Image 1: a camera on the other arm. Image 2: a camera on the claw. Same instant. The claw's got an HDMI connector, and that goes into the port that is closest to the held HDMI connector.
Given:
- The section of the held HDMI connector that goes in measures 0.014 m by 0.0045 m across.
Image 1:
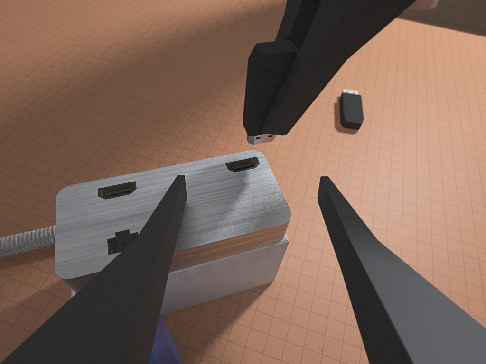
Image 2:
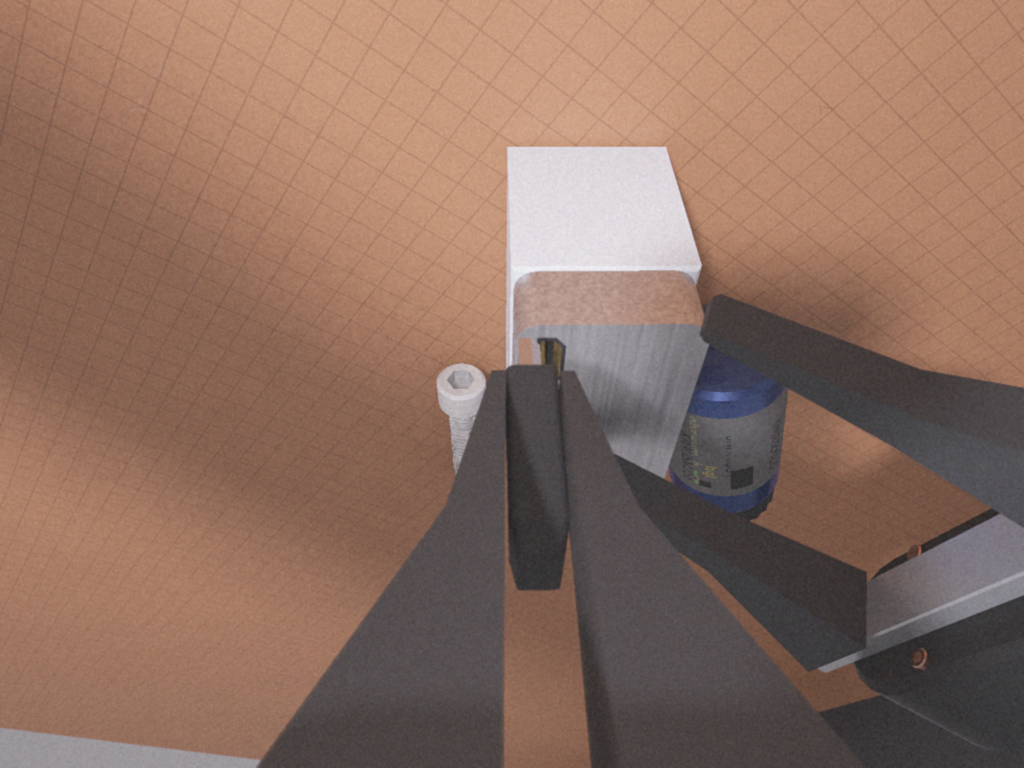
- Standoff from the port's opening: 9 mm
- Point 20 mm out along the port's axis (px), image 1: (246, 135)
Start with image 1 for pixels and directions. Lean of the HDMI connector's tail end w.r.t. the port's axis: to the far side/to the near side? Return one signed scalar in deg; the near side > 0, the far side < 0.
0.2
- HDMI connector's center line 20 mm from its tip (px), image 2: (532, 435)
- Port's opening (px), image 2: (550, 361)
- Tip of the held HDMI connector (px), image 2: (528, 360)
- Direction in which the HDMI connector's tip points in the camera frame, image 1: [-0.07, 0.60, 0.80]
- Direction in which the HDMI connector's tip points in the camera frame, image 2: [-0.03, -0.76, 0.65]
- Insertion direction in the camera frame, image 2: [-0.02, -0.76, 0.65]
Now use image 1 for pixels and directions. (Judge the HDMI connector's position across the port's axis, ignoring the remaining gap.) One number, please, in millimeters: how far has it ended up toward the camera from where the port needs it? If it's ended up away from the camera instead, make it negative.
-10 mm
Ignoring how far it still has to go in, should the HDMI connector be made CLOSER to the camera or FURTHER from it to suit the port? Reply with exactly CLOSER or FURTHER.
CLOSER
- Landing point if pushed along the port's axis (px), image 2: (526, 330)
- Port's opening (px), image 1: (243, 165)
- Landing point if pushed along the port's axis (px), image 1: (259, 152)
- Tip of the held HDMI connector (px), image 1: (261, 140)
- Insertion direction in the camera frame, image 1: [-0.07, 0.61, 0.79]
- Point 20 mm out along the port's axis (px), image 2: (555, 430)
